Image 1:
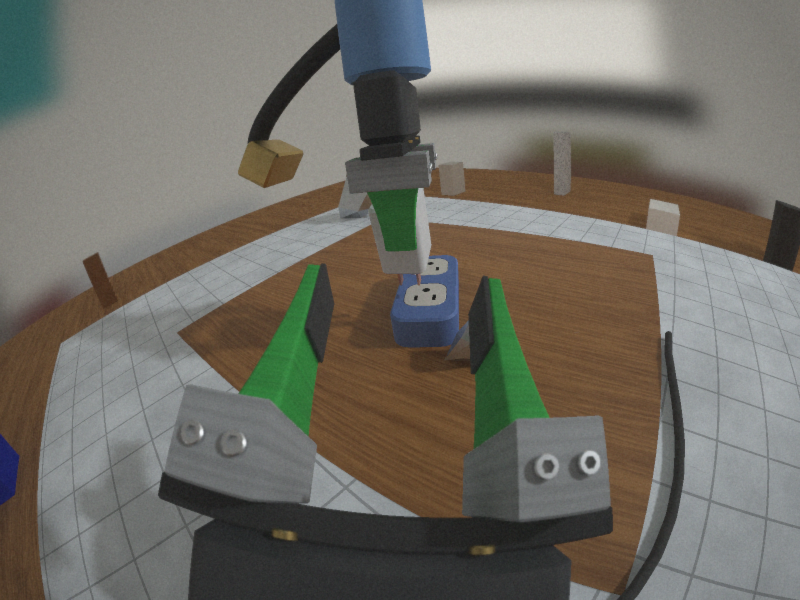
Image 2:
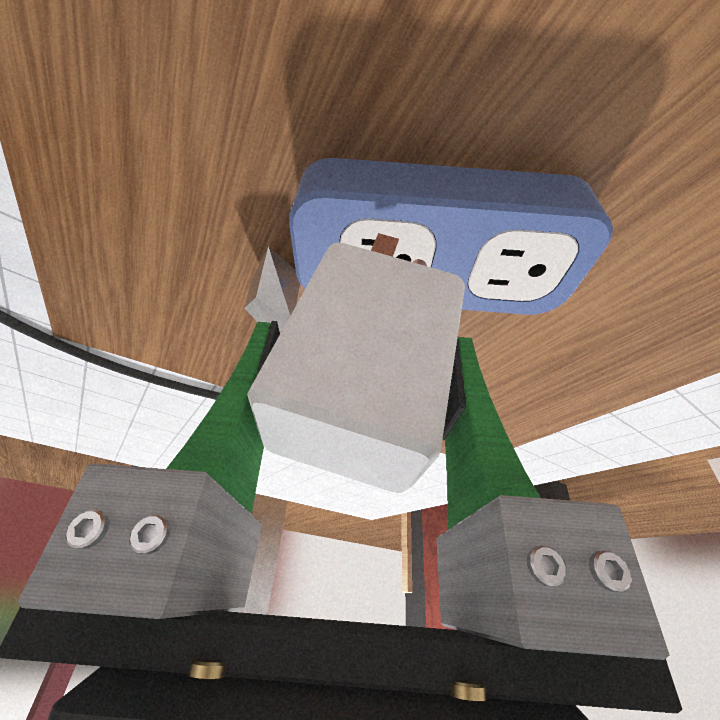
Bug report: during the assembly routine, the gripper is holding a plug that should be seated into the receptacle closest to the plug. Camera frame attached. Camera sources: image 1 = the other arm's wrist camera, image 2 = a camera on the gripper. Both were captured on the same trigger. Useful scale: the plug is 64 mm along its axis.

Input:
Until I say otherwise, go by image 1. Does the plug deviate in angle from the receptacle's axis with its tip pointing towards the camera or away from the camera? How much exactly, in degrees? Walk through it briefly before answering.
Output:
If it were straight, the plug would be seen about 64° from end-on
It's seen about 52° from end-on
Its rear end leans 64 - 52 = 12° towards the camera, so its tip points away from the camera
Final answer: Away, 12°
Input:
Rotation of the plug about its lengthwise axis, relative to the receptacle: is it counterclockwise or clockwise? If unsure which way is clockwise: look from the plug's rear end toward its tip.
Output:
Clockwise
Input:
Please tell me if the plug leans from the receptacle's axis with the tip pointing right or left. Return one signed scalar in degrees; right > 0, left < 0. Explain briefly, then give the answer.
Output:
Tip at [411, 278]
20 mm back along its center line: [407, 255]
If it were straight, that would be at [408, 252]
The difference has a component of 1.2 px left
At about 1.48 px/mm, that's 1.2 / 1.48 = 0.8 mm
Its rear end leans asin(0.8 / 20) = 2° that way, so its tip points right
Final answer: 2
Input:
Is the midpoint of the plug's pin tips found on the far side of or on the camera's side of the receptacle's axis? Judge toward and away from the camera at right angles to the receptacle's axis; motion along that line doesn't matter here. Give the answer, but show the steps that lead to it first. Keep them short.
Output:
Image 1: tip at [411, 278], receptacle at [425, 294]
Image 2: tip at [400, 259], receptacle at [385, 259]
Let g be the gap along the axis, d the offset away from image 1's camera, and s the offset to the right in image 1
s ≈ -8.2 mm
In image 1 it looks 12.1 mm out along the axis: 0.87 g + 0.49 d + 0.01 s = 12.1
In image 2 it looks 4.5 mm across the axis (right is positive): 1.0 d + 0.08 s = 4.5
Solving: g = 11.1 mm, d = 5.2 mm
Final answer: Far side
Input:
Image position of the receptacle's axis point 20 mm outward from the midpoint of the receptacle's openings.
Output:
[422, 268]
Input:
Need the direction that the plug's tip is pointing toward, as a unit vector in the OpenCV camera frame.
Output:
[0.17, 0.74, 0.66]
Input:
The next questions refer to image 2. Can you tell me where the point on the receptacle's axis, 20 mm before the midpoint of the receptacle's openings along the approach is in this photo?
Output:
[384, 300]
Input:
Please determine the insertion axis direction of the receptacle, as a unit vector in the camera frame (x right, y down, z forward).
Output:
[0.07, -0.81, 0.58]
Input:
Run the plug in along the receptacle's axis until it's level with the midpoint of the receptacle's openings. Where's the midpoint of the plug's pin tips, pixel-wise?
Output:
[400, 237]
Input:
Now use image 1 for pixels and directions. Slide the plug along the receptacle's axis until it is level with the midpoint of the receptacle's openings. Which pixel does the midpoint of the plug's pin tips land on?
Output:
[413, 291]
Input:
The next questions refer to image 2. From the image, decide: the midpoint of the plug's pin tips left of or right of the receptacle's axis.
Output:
Right
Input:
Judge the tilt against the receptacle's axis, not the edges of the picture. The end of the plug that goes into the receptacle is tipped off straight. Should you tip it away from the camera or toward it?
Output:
toward
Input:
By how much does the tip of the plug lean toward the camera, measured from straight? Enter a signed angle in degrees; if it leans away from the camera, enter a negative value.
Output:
-2°
